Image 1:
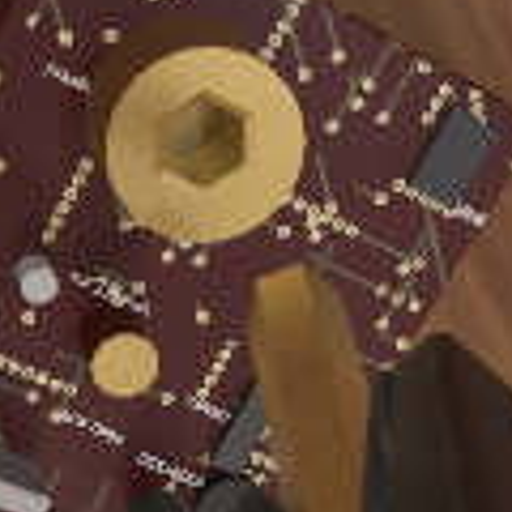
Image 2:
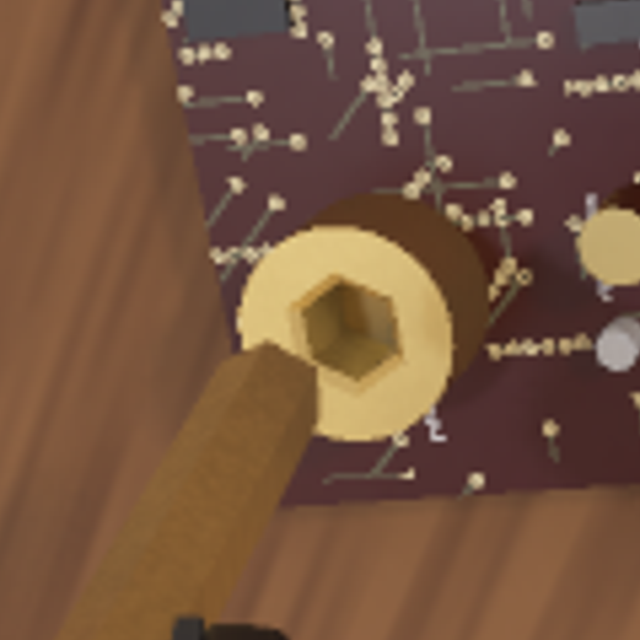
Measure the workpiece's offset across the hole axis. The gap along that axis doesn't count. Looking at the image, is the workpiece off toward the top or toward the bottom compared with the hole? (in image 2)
It's off toward the top of the image.
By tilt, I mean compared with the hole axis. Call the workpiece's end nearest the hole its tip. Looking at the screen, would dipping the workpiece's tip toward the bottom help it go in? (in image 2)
Yes
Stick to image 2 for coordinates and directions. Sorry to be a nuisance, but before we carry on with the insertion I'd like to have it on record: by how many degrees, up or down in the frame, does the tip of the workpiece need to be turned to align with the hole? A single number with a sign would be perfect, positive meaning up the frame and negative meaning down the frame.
-8°
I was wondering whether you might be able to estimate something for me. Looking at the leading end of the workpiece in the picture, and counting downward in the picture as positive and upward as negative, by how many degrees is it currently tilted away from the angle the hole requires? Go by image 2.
-8°
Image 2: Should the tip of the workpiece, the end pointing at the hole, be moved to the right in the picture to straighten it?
Yes
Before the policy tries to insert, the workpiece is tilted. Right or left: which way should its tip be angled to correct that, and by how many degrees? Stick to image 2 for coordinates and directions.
Right, 6 degrees
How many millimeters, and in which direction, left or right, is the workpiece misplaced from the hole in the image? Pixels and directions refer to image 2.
3 mm, right
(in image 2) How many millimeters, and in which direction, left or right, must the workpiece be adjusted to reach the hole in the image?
3 mm, left
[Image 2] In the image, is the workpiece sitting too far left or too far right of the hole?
Right
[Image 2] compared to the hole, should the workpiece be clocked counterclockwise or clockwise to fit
counterclockwise
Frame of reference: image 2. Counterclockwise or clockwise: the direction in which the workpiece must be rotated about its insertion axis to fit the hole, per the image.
counterclockwise
